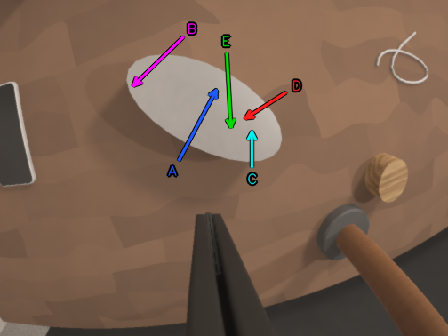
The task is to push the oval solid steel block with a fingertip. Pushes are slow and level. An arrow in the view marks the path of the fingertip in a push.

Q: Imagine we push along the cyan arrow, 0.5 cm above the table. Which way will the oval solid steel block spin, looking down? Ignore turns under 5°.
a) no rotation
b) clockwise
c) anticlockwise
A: c
